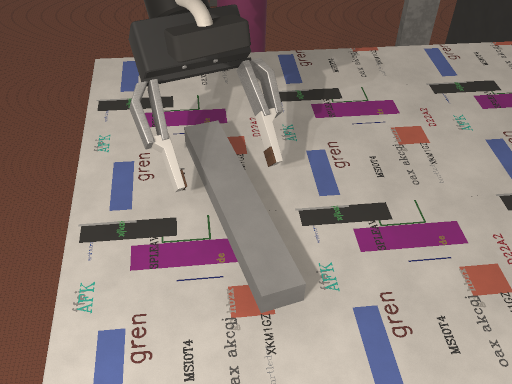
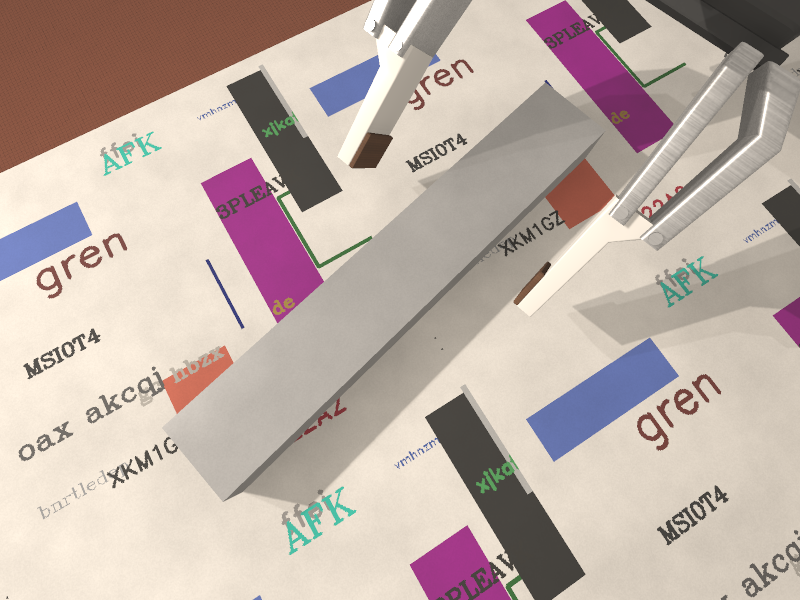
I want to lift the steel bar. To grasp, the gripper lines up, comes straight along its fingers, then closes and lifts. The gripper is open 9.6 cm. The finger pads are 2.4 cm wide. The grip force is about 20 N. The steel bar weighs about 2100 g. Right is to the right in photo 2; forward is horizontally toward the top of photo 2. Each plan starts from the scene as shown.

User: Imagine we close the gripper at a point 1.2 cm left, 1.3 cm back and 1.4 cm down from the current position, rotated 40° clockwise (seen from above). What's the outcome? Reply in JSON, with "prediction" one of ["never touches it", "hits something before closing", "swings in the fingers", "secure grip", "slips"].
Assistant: {"prediction": "slips"}

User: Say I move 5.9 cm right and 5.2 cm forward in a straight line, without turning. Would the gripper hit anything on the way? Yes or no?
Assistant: No

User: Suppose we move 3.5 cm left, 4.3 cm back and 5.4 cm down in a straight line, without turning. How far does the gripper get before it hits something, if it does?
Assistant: About 3.3 cm
